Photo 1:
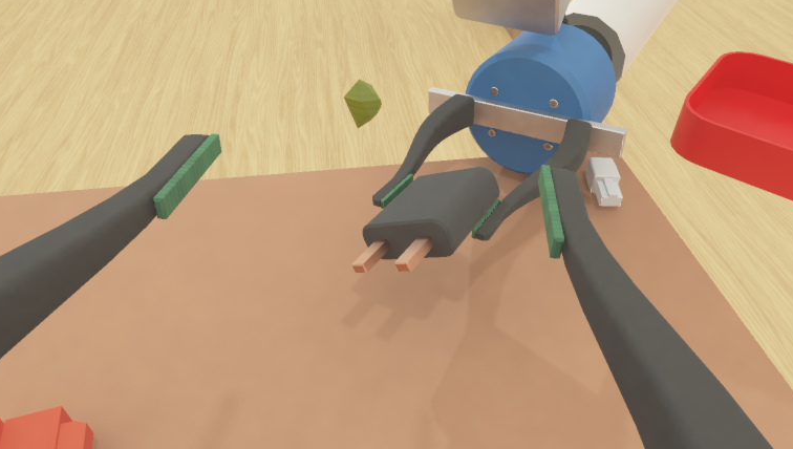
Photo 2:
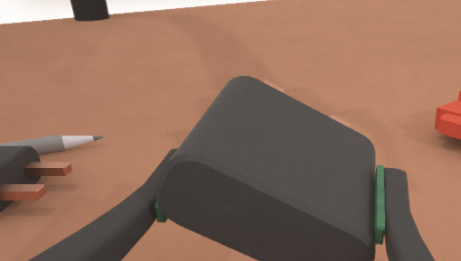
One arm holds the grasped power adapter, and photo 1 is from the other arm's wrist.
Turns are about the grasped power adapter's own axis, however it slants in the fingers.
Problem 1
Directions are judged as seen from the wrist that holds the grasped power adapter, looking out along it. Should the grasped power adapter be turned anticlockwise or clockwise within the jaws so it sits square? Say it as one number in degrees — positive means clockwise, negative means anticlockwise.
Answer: -24

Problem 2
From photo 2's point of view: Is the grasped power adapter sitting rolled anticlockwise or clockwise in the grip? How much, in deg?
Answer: 24° clockwise

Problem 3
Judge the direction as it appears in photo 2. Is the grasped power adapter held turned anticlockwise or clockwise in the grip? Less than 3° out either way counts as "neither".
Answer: clockwise

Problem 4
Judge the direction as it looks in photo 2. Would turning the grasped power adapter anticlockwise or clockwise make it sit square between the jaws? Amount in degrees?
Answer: 24° anticlockwise

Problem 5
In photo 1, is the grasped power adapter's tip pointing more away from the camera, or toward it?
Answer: toward
